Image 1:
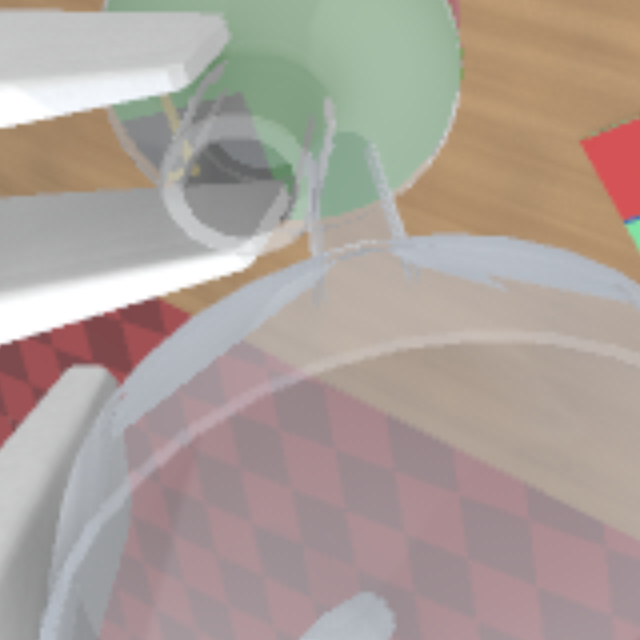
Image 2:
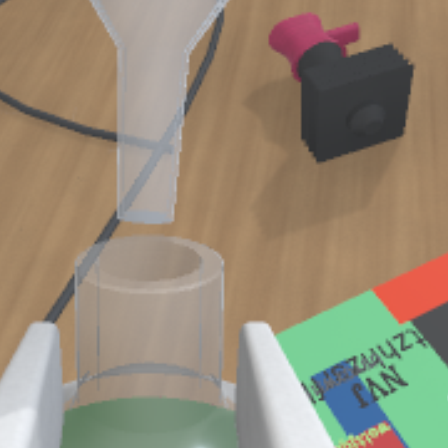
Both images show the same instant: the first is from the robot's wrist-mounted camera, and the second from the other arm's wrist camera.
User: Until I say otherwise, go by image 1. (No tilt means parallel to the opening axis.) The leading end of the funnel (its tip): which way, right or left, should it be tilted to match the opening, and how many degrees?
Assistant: Right, 10°

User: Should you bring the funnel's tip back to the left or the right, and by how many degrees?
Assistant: The right, 10°

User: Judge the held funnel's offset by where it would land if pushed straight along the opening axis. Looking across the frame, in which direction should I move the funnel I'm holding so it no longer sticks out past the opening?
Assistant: To the left.

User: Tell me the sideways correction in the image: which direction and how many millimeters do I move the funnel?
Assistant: Left, 11.0 mm

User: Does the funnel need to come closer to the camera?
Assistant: No.

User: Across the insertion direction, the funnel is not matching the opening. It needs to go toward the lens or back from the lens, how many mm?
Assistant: Back from the lens, 7.3 mm.

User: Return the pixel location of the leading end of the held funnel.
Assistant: (342, 163)

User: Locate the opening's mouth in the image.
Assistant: (240, 188)

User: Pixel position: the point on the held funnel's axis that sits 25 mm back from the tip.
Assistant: (367, 286)

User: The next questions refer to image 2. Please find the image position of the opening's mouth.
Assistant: (149, 259)

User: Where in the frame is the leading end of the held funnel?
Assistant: (144, 219)

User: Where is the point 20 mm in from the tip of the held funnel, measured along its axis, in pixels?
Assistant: (152, 85)

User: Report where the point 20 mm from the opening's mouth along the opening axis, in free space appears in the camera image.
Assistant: (149, 108)

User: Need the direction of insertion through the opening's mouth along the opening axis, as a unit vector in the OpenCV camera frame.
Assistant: [0.00, 0.98, 0.18]

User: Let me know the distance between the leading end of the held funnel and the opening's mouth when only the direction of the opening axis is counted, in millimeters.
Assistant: 1.2 mm

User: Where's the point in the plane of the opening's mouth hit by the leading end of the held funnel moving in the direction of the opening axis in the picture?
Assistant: (144, 226)

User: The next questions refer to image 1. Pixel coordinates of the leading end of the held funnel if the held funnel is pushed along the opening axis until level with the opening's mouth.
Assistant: (343, 158)

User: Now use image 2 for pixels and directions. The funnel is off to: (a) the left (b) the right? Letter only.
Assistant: a

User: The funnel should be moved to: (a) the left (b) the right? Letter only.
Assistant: b

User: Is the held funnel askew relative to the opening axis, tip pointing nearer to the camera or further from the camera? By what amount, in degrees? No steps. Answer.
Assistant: Nearer, 10 deg

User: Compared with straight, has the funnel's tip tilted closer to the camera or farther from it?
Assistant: Closer to the camera.
